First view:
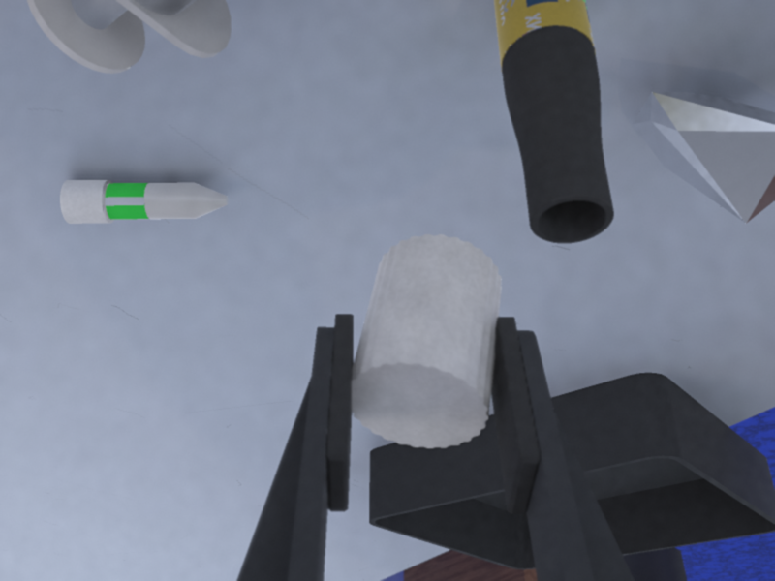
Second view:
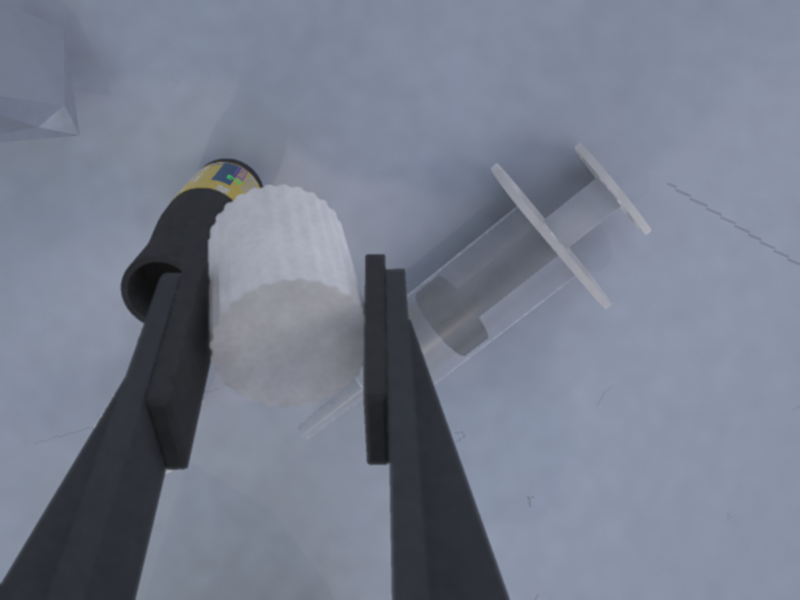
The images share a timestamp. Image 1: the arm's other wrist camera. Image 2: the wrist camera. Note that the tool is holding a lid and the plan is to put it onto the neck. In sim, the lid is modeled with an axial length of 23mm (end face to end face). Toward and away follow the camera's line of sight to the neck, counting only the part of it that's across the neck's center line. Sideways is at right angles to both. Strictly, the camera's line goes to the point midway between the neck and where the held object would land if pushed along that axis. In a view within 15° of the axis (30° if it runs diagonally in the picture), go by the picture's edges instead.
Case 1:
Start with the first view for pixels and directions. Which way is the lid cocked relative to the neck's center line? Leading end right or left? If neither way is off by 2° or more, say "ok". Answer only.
Right
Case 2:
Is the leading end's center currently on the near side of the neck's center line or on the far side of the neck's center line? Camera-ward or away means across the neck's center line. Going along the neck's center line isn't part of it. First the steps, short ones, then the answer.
The first view: leading end at (439, 280), neck at (571, 221)
The second view: leading end at (277, 245), neck at (160, 292)
Let g be the gap along the axis, d the offset away from the first view's camera, and s the offset to the right in the first view
s ≈ -19.9 mm
In the first view it looks 5.6 mm out along the axis: 0.82 g + 0.57 d + 0.06 s = 5.6
In the second view it looks -14.1 mm out along the axis: 0.45 g - 0.58 d + 0.68 s = -14.1
Solving: g = 4.9 mm, d = 4.8 mm
=> Far side
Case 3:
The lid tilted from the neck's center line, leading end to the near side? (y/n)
No
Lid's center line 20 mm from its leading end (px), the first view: (420, 387)
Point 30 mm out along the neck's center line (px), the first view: (601, 416)
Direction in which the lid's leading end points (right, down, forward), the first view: [0.18, -0.72, 0.67]
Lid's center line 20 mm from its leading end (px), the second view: (290, 329)
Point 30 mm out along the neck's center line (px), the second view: (93, 391)
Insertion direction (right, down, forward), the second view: [-0.01, -0.38, 0.92]
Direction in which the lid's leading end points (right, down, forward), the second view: [-0.19, -0.56, 0.81]
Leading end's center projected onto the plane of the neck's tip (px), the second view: (281, 234)
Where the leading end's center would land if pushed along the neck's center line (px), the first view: (438, 253)
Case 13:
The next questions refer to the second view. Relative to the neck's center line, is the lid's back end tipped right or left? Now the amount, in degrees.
Right, 15°
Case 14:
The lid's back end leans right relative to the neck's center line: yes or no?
Yes
